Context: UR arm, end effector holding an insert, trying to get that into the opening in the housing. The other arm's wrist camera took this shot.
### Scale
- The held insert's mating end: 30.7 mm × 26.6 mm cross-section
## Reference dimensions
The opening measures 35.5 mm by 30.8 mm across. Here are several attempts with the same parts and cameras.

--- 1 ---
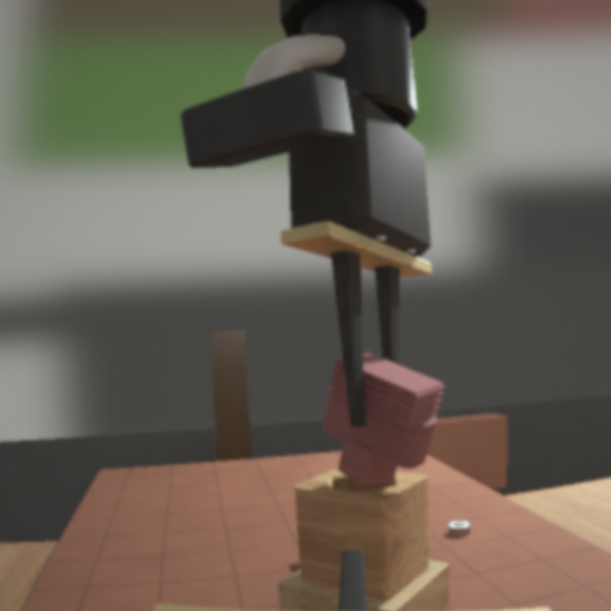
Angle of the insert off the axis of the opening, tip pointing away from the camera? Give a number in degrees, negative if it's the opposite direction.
13
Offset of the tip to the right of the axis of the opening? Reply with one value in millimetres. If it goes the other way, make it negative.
1.9
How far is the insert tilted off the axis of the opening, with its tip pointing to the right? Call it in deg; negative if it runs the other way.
-14
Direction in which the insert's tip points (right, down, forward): [-0.22, 0.93, 0.31]

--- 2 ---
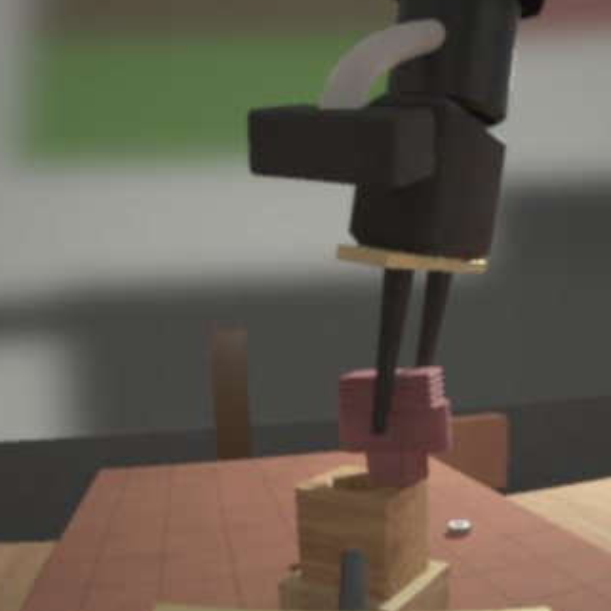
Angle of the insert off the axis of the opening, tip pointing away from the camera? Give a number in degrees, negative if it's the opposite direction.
1
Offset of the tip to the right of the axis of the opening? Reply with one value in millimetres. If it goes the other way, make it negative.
17.1
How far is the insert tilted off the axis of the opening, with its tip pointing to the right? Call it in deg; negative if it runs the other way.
3
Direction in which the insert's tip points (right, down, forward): [0.08, 0.99, 0.11]

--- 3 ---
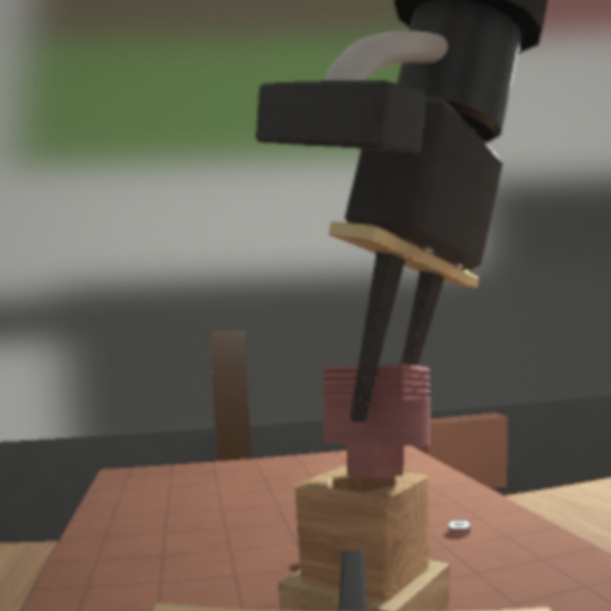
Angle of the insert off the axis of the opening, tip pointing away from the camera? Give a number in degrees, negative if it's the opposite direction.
-8
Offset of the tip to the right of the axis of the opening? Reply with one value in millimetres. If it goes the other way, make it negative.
6.2
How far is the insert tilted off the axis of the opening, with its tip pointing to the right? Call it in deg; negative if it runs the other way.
-2
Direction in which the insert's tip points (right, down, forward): [-0.01, 1.00, -0.04]

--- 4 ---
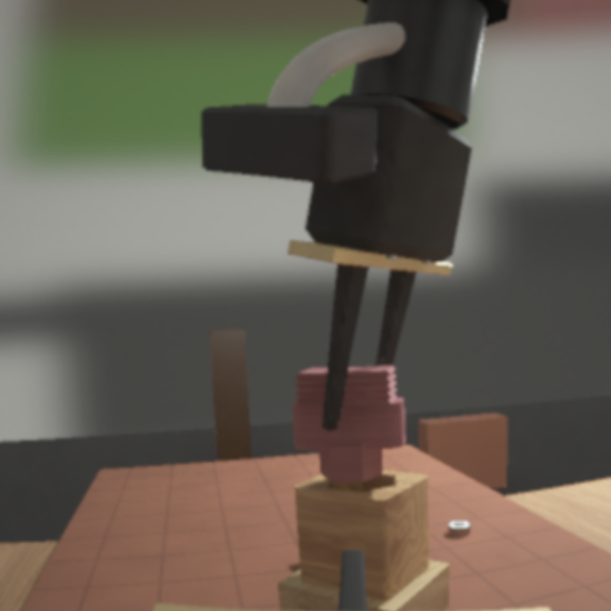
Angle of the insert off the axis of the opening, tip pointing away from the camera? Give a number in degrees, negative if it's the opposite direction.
0
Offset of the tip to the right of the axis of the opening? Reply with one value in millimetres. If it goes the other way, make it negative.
-5.1
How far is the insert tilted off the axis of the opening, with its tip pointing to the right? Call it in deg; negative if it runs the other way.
1
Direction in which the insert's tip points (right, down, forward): [0.04, 0.99, 0.09]

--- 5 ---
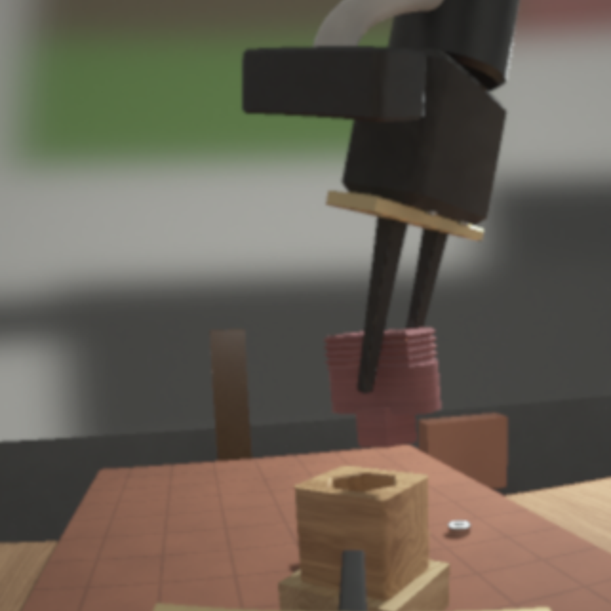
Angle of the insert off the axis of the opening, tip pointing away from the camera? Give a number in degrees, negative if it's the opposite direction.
0
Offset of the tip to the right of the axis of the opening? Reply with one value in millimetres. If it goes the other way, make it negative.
12.7
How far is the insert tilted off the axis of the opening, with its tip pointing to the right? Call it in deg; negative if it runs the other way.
3
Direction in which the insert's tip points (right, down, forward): [0.08, 0.99, 0.10]

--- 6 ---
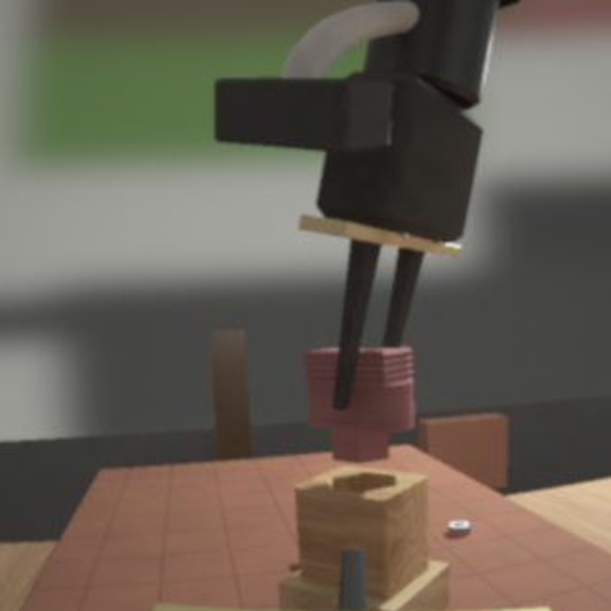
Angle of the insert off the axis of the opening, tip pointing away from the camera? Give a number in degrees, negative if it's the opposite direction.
0
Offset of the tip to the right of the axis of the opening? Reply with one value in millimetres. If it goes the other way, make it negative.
0.0
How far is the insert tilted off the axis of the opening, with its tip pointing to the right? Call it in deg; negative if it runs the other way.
0
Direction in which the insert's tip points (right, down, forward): [0.03, 0.99, 0.10]

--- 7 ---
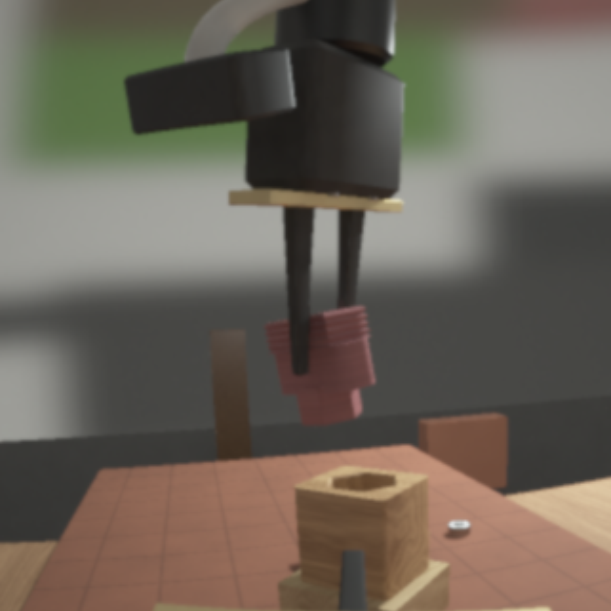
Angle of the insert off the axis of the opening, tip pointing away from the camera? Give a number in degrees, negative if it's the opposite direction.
1
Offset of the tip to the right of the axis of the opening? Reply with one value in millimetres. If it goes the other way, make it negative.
-13.0
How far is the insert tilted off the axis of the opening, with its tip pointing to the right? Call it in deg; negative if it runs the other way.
9
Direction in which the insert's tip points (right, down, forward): [0.18, 0.98, 0.12]

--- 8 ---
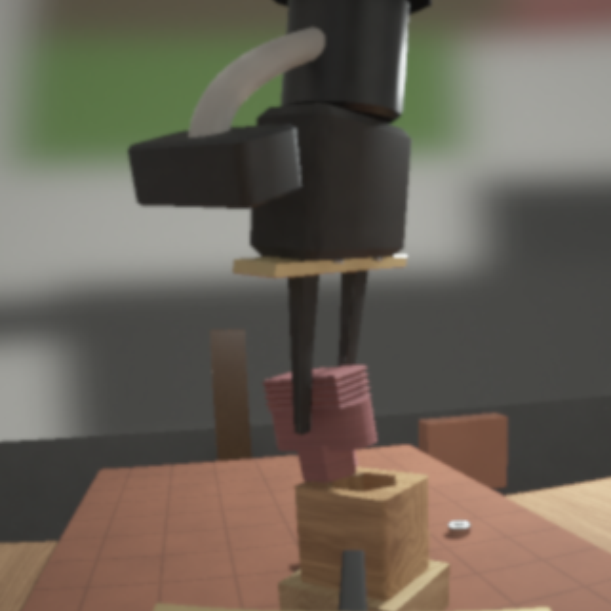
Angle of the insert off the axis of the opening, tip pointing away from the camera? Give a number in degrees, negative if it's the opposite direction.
2
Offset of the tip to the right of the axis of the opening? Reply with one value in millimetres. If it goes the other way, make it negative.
-15.1
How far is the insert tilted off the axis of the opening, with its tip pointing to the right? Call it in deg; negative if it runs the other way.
7
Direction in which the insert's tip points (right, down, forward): [0.15, 0.98, 0.13]
